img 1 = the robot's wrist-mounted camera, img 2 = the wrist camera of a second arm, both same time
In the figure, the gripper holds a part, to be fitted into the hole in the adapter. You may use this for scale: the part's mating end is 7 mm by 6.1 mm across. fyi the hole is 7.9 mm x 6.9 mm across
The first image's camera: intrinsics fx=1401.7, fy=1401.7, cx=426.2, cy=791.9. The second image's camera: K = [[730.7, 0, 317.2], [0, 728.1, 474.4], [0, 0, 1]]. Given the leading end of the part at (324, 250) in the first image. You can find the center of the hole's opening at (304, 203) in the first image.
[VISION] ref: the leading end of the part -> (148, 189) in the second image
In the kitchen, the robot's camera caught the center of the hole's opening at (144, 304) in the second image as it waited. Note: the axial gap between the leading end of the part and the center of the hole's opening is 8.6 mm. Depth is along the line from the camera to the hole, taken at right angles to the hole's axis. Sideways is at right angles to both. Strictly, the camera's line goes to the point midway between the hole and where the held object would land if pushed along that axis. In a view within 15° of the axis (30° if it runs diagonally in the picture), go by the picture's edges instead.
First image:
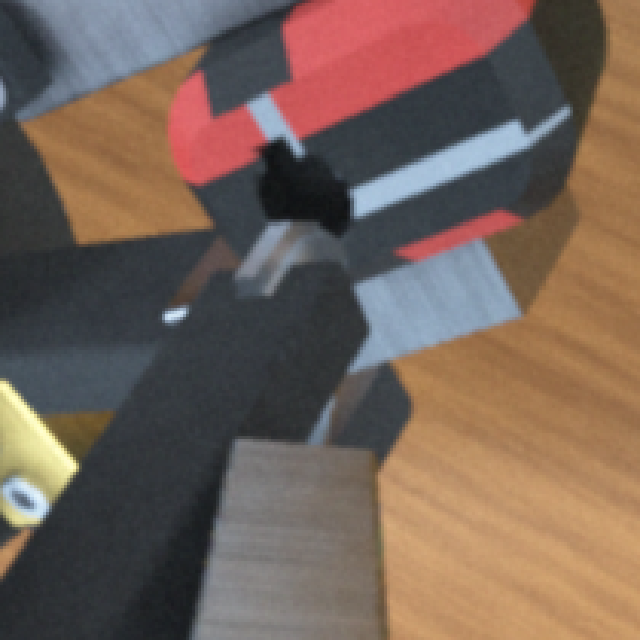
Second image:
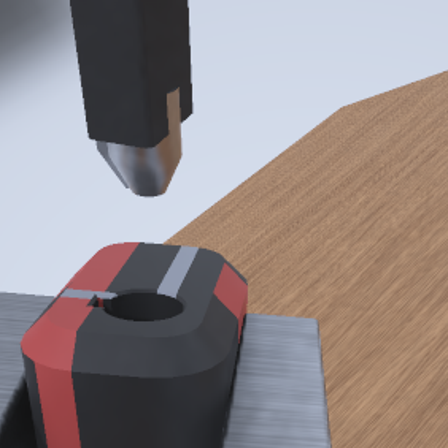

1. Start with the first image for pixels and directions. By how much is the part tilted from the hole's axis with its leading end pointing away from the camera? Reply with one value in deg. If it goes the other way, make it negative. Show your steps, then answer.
If it were straight, the part would be seen about 37° from end-on
It's seen about 44° from end-on
Its rear end leans 44 - 37 = 7° away from the camera, so its leading end points towards the camera
So: -7

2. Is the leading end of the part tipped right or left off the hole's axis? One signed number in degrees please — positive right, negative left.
5

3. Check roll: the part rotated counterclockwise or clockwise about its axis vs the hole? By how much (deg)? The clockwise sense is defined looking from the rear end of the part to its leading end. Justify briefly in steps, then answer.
Across its leading end, its midline runs from (314, 226) to (334, 274)
Matched to the hole, that would run from (310, 227) to (338, 273)
So it's rolled about 11° clockwise
So: Clockwise, 11 degrees

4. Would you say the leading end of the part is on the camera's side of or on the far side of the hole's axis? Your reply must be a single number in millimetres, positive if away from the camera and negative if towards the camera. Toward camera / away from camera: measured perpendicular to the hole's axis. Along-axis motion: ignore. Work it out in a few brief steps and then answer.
The first image: leading end at (324, 250), hole at (304, 203)
The second image: leading end at (148, 189), hole at (144, 304)
Let g be the gap along the axis, d the offset away from the first image's camera, and s the offset to the right in the first image
s ≈ 2.5 mm
In the first image it looks 1.8 mm out along the axis: 0.59 g + 0.81 d - 0.02 s = 1.8
In the second image it looks 9.7 mm out along the axis: 0.92 g - 0.36 d + 0.13 s = 9.7
Solving: g = 8.6 mm, d = -4.0 mm
So: -4.0

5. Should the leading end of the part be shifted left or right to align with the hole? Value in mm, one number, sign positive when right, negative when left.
-2.5

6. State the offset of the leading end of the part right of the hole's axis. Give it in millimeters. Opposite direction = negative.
2.5
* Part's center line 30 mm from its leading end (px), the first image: (106, 591)
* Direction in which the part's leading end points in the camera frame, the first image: [0.35, -0.80, 0.49]
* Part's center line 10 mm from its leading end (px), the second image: (137, 62)
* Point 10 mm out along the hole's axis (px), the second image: (137, 187)
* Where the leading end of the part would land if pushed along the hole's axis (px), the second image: (153, 285)
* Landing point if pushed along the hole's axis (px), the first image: (359, 177)
